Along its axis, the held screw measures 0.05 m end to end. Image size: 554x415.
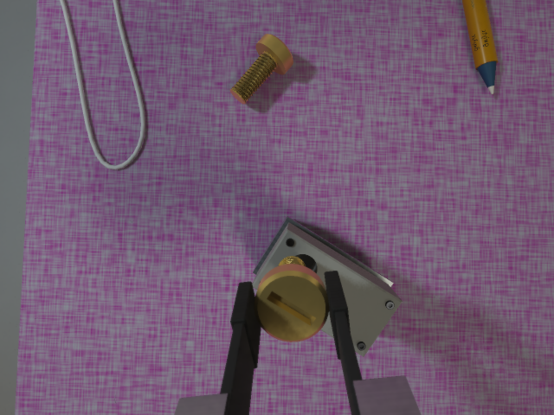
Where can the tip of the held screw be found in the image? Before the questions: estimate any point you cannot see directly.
(291, 269)

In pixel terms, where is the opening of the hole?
(302, 268)

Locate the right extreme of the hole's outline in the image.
(317, 268)

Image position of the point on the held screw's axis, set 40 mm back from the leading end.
(291, 298)

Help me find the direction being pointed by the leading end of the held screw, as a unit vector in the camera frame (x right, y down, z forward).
[0.05, -0.13, 0.99]

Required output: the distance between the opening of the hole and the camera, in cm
19.4 cm

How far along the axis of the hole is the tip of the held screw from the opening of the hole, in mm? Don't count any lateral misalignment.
10.2 mm

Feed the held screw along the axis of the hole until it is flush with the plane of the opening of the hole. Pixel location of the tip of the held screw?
(292, 264)

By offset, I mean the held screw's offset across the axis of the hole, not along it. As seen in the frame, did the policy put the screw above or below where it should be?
Above

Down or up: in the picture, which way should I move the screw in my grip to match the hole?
down

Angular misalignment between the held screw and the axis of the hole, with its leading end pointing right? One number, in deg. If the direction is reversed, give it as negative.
-1

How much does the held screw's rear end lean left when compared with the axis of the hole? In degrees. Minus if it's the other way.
-1

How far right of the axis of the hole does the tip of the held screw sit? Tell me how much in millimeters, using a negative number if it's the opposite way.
-5.9

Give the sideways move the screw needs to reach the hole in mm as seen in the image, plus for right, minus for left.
+5.9 mm

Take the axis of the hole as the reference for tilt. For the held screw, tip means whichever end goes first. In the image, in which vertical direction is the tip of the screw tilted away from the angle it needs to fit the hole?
Up
